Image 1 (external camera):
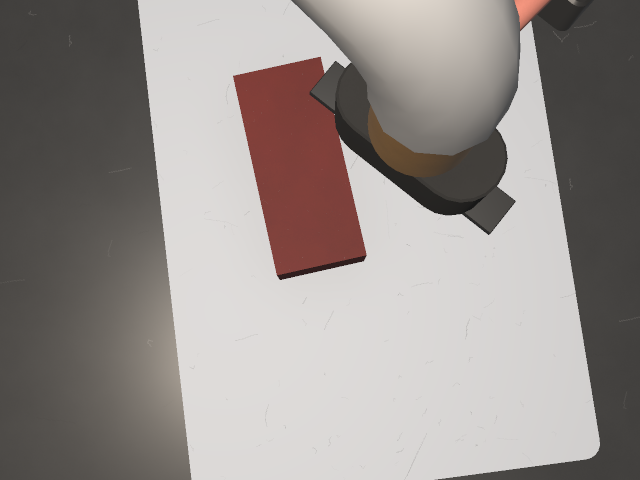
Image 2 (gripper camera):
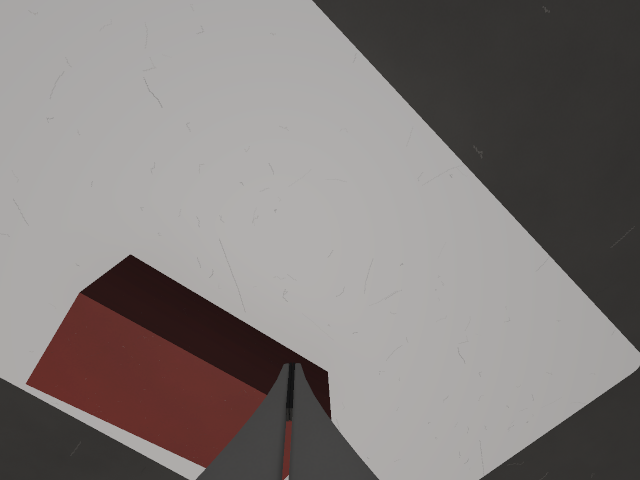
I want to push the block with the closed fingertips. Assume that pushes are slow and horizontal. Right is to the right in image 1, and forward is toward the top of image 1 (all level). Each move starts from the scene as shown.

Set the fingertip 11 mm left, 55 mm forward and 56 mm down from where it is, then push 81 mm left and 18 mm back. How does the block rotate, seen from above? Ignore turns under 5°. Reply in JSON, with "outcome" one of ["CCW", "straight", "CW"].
{"outcome": "CCW"}

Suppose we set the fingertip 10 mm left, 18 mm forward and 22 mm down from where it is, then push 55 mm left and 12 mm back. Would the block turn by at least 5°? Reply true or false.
false

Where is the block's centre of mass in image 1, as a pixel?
(299, 170)

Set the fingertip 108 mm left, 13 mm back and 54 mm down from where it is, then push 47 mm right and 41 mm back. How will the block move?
It slides, and turns counterclockwise by about 20° (seen from above).

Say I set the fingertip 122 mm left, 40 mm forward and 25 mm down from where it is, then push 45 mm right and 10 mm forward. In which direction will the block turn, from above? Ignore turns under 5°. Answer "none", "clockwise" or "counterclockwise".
clockwise

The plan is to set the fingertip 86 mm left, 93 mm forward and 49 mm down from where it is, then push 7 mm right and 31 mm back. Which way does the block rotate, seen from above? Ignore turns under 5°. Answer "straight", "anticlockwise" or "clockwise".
straight

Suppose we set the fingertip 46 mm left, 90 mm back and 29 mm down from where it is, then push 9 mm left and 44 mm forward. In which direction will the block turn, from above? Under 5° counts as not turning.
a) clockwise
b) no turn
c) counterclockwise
b

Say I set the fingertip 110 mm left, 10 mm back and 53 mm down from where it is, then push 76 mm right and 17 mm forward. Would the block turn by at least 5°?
Yes.

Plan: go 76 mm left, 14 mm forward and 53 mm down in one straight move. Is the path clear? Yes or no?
No

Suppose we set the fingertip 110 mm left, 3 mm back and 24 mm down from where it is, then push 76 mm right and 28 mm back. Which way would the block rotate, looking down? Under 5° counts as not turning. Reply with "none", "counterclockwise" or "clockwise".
counterclockwise

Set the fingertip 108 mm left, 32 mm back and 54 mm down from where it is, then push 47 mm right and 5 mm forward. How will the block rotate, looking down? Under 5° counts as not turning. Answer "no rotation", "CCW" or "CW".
CCW

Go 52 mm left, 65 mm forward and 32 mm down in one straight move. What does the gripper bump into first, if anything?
The block

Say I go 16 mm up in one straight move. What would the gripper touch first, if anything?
Nothing
